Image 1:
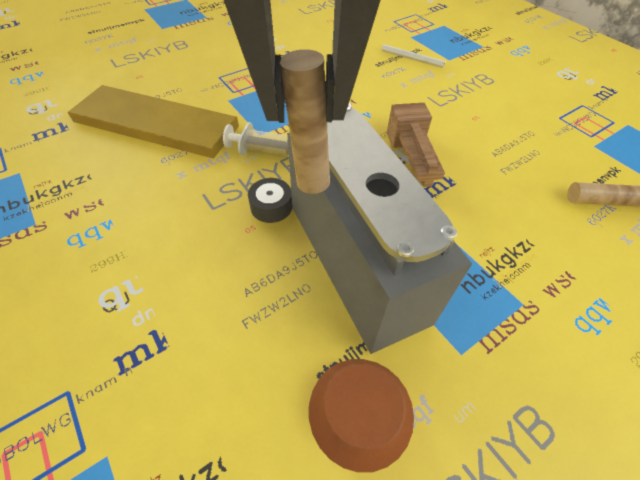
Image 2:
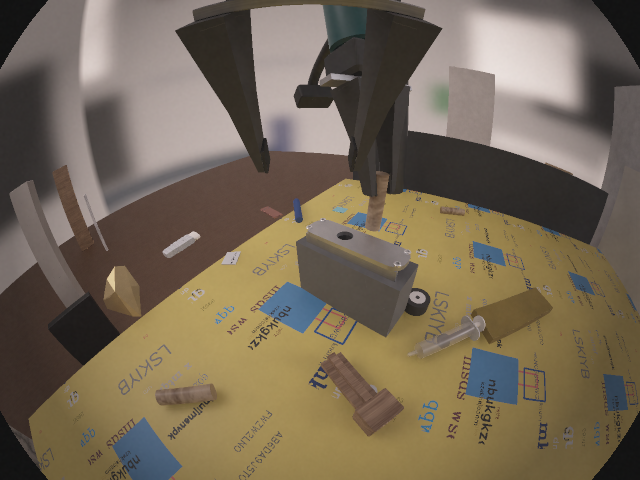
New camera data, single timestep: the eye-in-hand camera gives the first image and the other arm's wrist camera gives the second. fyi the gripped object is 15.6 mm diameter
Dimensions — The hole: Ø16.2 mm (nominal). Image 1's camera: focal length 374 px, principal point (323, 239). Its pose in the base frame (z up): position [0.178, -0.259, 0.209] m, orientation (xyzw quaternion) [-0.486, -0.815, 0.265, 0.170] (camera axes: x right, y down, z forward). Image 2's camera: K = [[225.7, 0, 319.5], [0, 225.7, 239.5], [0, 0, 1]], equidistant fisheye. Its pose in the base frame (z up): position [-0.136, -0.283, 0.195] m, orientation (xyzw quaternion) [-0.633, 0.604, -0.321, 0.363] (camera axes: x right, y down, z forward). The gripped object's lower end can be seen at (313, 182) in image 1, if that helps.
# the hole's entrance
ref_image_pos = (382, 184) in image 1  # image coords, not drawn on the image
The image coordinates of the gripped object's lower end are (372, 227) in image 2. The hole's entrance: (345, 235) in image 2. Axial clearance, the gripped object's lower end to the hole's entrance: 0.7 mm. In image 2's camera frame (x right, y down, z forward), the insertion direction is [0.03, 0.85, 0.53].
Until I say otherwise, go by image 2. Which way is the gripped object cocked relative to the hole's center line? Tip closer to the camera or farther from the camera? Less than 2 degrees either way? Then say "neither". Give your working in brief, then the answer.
If it were straight, the gripped object would be seen about 62° from end-on
It's seen about 63° from end-on
Its back end leans 63 - 62 = 1° farther from the camera, so its tip points closer to the camera
Final answer: neither

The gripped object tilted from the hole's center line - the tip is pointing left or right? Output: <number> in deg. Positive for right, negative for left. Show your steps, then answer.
Tip at (372, 227)
50 mm back along its center line: (379, 181)
If it were straight, that would be at (376, 181)
The difference has a component of 3.9 px right
At about 1.06 px/mm, that's 3.9 / 1.06 = 3.7 mm
Its back end leans asin(3.7 / 50) = 4° that way, so its tip points left
Final answer: -4

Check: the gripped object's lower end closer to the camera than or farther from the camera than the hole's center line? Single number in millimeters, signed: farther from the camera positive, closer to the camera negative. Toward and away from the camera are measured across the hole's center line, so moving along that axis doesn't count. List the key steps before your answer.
Image 2: tip at (372, 227), hole at (345, 235)
Image 1: tip at (313, 182), hole at (382, 184)
Let g be the gap along the axis, d the offset away from image 2's camera, and s the offset to the right in image 2
s ≈ 27.0 mm
In image 2 it looks 9.2 mm out along the axis: 0.86 g + 0.51 d - 0.04 s = 9.2
In image 1 it looks -4.7 mm out along the axis: 0.72 g - 0.65 d + 0.25 s = -4.7
Solving: g = 0.9 mm, d = 18.6 mm
Final answer: 18.6
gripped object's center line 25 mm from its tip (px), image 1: (309, 137)
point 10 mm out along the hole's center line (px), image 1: (385, 168)
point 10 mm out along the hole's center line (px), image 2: (345, 226)
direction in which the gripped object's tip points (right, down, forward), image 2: [-0.04, 0.85, 0.53]
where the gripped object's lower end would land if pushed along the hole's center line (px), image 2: (372, 228)
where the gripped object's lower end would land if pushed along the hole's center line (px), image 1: (313, 183)

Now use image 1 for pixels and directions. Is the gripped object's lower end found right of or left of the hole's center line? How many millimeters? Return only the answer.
32.6 mm left

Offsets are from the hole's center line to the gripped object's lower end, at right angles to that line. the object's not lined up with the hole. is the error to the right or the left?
to the left
